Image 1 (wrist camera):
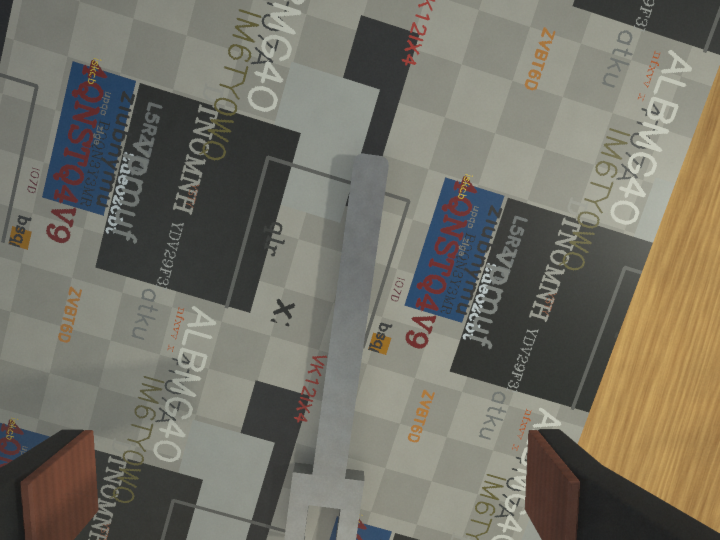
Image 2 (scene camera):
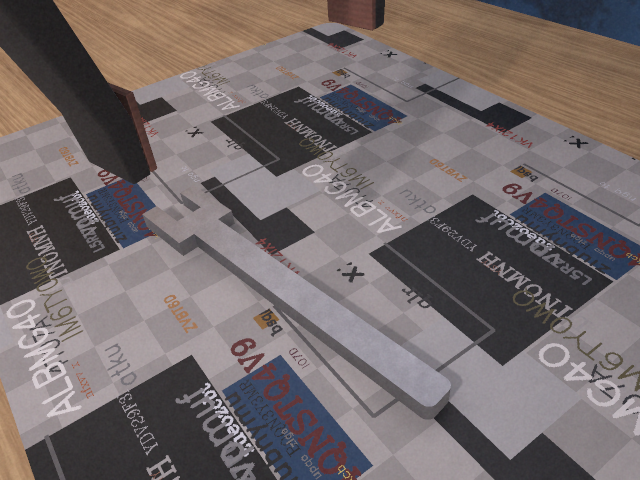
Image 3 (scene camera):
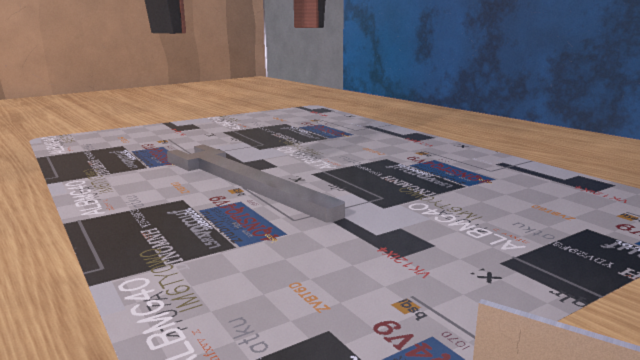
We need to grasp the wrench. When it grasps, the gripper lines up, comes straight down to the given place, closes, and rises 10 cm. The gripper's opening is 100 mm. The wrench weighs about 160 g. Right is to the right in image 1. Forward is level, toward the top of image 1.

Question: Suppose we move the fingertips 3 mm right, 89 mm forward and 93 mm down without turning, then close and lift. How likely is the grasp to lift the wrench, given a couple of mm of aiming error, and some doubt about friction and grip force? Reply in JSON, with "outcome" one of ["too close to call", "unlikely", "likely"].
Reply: {"outcome": "too close to call"}
